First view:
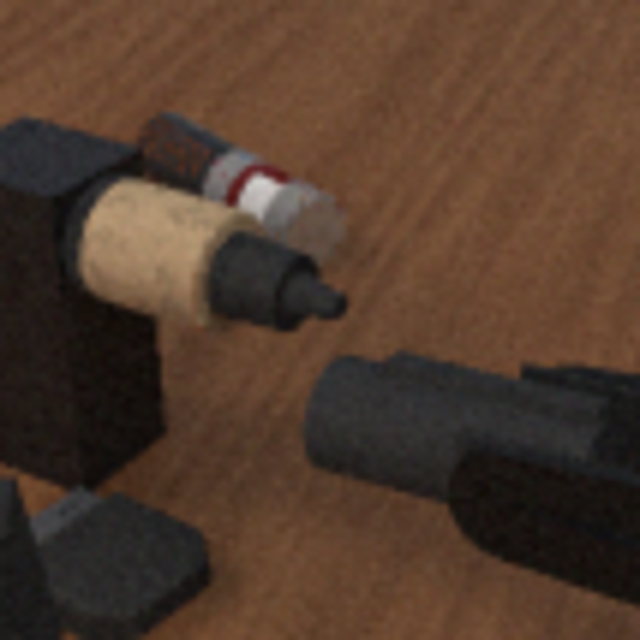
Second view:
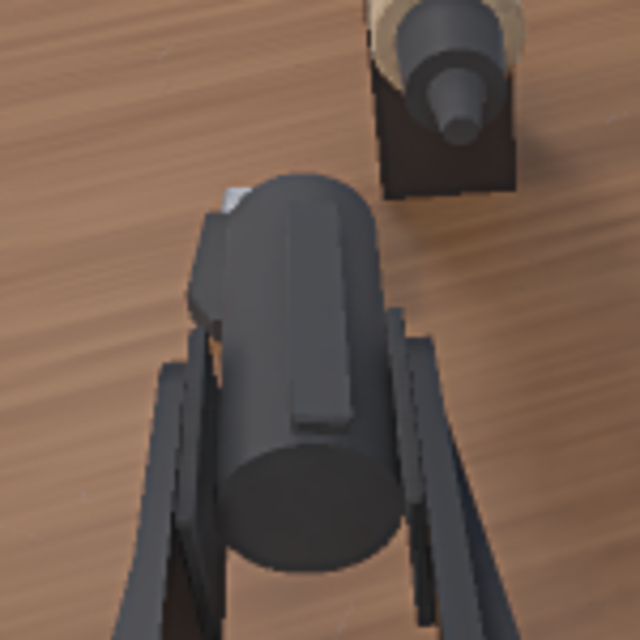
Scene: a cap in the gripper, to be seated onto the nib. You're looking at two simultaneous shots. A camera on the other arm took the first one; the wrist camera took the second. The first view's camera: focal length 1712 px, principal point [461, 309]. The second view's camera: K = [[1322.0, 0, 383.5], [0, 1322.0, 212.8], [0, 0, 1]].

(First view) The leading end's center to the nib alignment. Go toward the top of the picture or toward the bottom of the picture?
up

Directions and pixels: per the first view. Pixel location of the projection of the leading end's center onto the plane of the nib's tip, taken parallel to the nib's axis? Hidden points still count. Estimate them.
[268, 389]

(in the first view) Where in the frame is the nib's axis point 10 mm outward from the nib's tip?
[391, 322]

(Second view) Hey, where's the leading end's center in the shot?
[301, 233]

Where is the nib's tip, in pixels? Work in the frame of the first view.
[340, 307]

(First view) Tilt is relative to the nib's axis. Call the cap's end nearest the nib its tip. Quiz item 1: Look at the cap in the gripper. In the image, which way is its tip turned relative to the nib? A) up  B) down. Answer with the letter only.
B

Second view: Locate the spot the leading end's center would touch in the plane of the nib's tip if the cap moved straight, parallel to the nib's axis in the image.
[303, 172]

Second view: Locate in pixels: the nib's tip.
[461, 131]

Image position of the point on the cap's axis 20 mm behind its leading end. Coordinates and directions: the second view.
[304, 337]

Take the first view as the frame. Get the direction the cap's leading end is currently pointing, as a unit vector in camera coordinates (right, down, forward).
[-0.88, -0.20, 0.42]

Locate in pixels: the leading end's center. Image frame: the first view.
[334, 411]

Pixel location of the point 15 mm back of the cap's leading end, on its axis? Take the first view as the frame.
[416, 432]

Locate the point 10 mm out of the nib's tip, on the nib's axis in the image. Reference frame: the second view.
[467, 177]

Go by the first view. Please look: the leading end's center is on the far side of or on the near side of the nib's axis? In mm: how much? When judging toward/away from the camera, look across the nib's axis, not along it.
14.3 mm to the near side

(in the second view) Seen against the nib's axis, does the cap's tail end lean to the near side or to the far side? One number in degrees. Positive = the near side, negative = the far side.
3

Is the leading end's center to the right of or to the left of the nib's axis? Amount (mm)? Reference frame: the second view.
21.3 mm left

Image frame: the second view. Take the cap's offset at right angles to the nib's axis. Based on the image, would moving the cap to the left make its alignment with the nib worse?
Yes

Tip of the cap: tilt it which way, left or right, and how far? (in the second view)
2° to the right

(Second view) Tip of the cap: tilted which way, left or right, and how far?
2° to the left
